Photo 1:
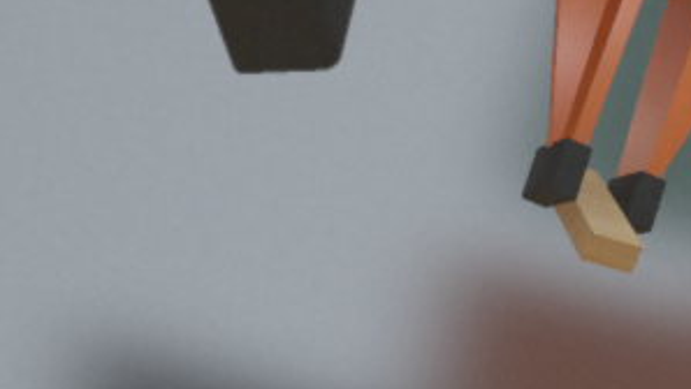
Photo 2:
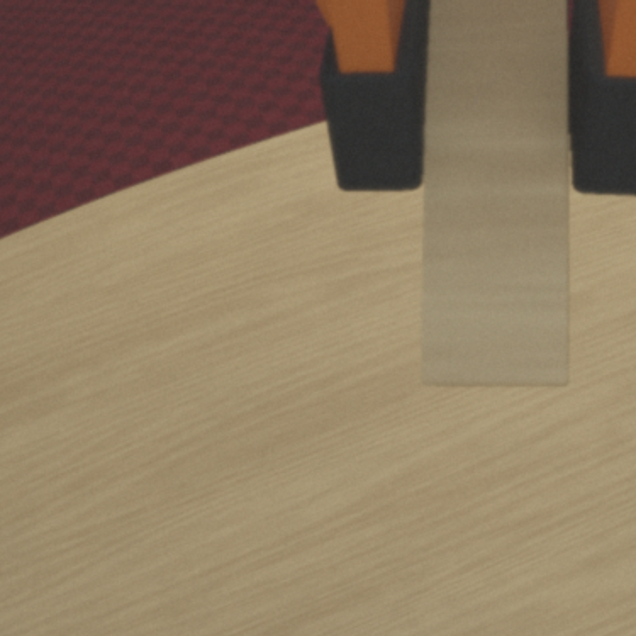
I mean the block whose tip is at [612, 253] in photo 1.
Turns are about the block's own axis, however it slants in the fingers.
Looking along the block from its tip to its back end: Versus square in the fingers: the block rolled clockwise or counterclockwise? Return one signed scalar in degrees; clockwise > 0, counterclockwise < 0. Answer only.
-6
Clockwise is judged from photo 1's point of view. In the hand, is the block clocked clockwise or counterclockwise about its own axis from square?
counterclockwise
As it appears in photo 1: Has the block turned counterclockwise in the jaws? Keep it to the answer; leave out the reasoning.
yes
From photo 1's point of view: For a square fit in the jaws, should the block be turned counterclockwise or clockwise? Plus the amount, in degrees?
clockwise, 6°
